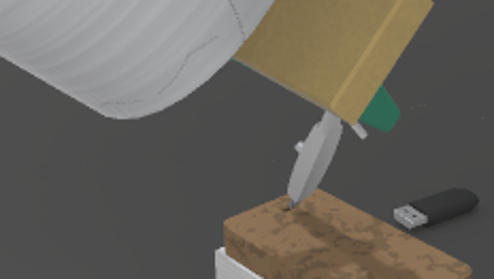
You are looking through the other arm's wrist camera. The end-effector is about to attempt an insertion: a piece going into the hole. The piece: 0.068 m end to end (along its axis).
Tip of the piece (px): (294, 205)
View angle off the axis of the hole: 61°
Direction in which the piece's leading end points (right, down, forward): [-0.19, 0.40, 0.90]
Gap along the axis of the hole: 2 mm
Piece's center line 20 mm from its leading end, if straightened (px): (293, 137)
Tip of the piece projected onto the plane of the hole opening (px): (294, 210)
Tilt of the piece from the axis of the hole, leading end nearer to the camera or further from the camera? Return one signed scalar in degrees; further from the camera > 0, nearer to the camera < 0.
+33
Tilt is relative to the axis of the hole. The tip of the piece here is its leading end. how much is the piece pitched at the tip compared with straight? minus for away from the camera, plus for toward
-33°
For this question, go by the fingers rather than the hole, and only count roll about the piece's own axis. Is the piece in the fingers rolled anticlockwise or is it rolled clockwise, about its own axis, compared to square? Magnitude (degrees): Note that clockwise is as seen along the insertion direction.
Unclear from this view: somewhere between 8° clockwise and 61° anticlockwise. A closer look or another angle would help.
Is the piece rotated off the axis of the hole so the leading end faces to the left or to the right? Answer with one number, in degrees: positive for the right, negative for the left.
-12
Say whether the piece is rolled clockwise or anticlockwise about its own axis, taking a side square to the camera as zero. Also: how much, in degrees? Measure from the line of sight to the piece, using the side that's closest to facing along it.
Hard to tell from this view: probably between 53° clockwise and 16° anticlockwise. I'd look again from closer, or from another side.
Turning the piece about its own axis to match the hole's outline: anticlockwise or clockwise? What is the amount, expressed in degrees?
Unclear from this view: somewhere between 37° clockwise and 32° anticlockwise. A closer look or another angle would help.
